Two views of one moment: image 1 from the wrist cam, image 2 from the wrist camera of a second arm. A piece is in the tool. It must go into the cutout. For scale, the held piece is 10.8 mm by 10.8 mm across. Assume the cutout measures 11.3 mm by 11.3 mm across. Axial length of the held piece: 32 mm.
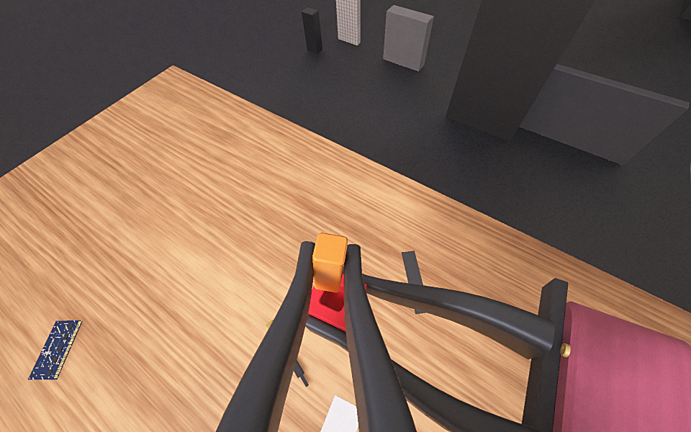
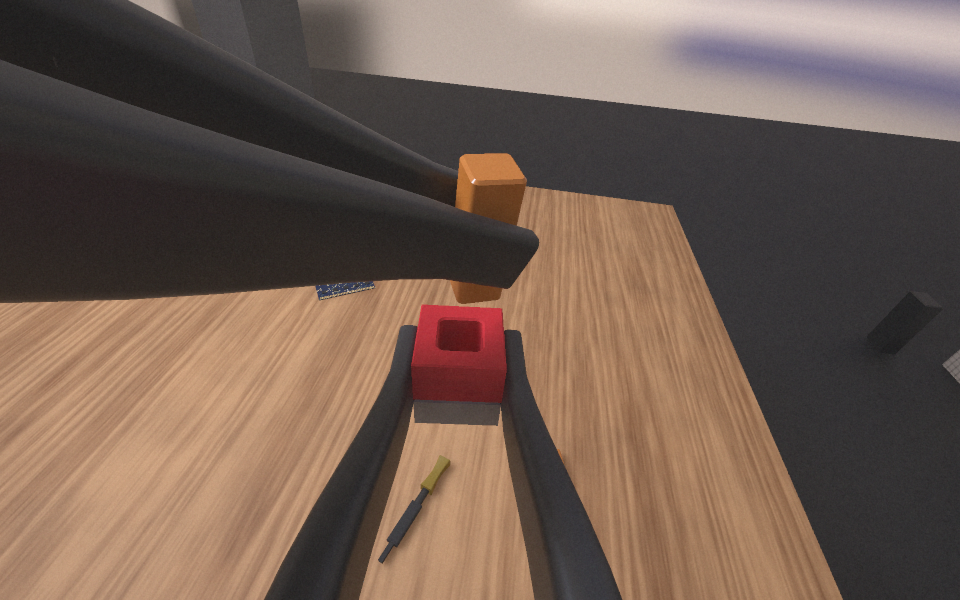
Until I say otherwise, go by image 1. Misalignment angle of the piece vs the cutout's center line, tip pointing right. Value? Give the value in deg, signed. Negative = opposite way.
-7.1
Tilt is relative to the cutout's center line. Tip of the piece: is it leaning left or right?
Left.
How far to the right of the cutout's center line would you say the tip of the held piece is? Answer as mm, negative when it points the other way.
-0.2
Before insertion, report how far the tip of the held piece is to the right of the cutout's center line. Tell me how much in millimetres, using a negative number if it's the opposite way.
-0.2
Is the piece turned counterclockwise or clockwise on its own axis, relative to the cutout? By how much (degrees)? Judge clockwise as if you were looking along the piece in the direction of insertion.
counterclockwise, 16.3°
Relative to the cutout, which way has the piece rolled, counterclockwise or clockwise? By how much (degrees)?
counterclockwise, 16.3°
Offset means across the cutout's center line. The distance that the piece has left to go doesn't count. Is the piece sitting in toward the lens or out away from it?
out
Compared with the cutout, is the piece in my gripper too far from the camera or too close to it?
It's too far from the camera.
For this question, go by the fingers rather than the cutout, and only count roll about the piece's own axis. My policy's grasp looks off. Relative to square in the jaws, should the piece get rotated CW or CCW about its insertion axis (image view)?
CCW
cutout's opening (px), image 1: [334, 295]
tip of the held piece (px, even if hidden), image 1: [328, 279]
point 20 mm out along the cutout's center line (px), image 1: [330, 281]
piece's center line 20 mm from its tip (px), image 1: [329, 261]
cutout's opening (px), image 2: [460, 333]
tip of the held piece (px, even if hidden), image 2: [474, 287]
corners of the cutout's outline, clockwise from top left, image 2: [440, 317], [482, 319], [483, 350], [436, 348]
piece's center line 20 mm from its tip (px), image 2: [484, 218]
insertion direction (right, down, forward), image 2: [-0.06, 0.77, 0.63]
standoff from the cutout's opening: 12.7 mm
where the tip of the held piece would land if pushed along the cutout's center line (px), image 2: [471, 326]
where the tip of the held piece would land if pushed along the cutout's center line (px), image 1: [331, 288]
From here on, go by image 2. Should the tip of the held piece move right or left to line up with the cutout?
left
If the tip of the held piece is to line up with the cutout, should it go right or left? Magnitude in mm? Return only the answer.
left, 2.6 mm
